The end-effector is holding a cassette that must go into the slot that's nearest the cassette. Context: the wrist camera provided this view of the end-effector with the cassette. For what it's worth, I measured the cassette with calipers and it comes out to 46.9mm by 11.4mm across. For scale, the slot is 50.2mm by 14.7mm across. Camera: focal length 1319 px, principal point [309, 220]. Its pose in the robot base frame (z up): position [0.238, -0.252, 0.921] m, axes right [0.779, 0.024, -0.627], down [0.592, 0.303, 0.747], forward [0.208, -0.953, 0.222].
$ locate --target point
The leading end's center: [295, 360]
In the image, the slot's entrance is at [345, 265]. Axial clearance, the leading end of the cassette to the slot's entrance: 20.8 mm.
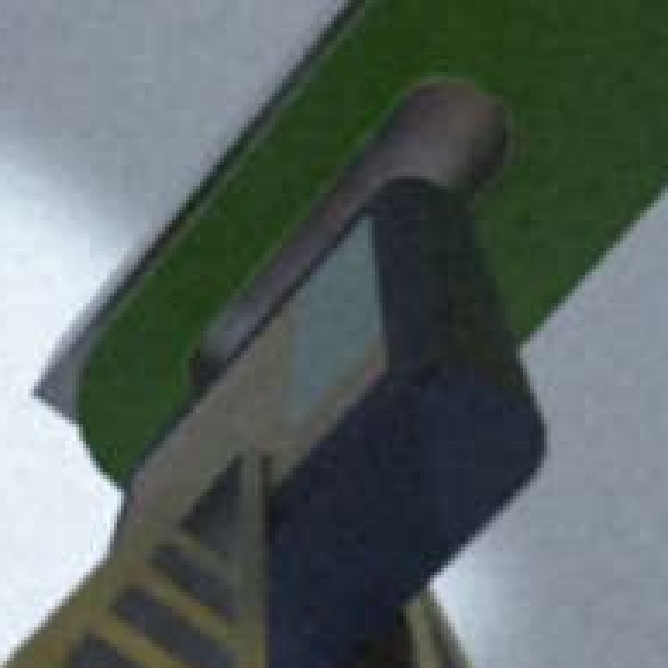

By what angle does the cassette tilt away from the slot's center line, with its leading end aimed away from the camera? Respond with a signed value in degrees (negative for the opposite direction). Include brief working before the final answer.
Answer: Leading end at [295, 360]
30 mm back along its center line: [288, 515]
If it were straight, that would be at [288, 504]
The difference has a component of 10.5 px further from the camera
At about 11.31 px/mm, that's 10.5 / 11.31 = 0.9 mm
Its back end leans asin(0.9 / 30) = 2° that way, so its leading end points nearer to the camera
=> -2
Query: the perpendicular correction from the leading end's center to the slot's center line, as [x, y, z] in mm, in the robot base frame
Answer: [2.1, 0.1, -6.1]
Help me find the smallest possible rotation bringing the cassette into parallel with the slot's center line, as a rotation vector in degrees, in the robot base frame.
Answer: [-1, 0, 1]
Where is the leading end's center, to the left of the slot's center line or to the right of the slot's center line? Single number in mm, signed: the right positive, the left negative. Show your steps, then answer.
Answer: Leading end at [295, 360], slot at [345, 265]
Gap along the axis ≈ 20.8 mm
Pushed straight in, it lands at [298, 292]
Its miss has a component of 47.0 px to the left
Scale that way ≈ 8.62 px/mm
Offset = 47.0 / 8.62 = 5.5 mm
=> -5.5
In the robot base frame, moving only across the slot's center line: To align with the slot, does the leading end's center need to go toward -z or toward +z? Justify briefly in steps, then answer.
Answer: Move to the right ≈ 5.5 mm, along [0.77, 0.03, -0.63]
Move further from the camera ≈ -3.4 mm, along [0.63, 0.03, 0.77]
z: 5.5 × -0.63 + -3.4 × 0.77 = -6.1 mm
=> -z
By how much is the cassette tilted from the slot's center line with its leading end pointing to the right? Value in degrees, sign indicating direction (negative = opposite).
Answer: 0
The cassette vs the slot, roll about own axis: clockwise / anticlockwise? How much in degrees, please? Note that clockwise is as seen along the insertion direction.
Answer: clockwise, 1°
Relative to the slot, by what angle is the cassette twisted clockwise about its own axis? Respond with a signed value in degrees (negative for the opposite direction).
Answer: +1
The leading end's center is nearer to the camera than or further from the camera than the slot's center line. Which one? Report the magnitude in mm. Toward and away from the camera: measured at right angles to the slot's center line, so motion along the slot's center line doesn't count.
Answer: further, 3.4 mm
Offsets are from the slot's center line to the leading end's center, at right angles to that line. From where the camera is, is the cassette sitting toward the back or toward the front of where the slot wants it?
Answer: back
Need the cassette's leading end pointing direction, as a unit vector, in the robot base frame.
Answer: [0.02, -1.00, -0.02]
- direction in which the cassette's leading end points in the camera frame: [0.01, -0.31, 0.95]
